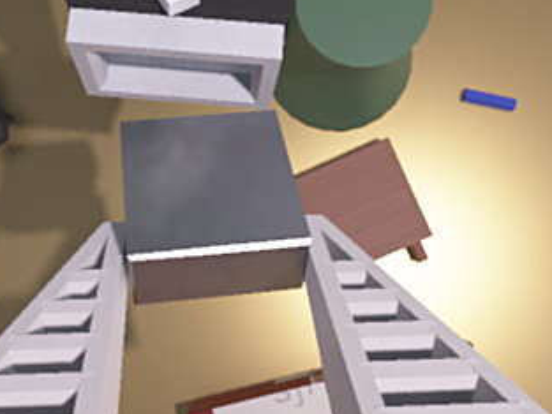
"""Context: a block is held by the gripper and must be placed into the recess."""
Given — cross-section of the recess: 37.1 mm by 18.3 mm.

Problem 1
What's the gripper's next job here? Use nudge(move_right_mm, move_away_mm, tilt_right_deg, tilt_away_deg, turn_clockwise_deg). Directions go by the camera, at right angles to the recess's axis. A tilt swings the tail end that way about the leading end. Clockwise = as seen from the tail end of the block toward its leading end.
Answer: nudge(-6.8, 4.6, -9, 29, 0)

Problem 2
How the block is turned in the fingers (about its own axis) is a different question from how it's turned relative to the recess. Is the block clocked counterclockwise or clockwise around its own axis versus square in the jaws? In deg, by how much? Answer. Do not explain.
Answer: 1 degree clockwise

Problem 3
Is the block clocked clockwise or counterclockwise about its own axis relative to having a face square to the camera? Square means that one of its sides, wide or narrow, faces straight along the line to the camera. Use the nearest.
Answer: Clockwise
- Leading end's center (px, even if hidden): (198, 140)
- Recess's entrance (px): (175, 78)
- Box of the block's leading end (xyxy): [123, 110, 271, 168]
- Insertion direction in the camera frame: [0.09, -0.97, 0.21]
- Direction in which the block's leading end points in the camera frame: [-0.11, -0.76, 0.64]
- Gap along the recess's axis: 16.9 mm
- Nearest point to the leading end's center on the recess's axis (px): (169, 143)
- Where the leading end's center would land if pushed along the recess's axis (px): (204, 73)
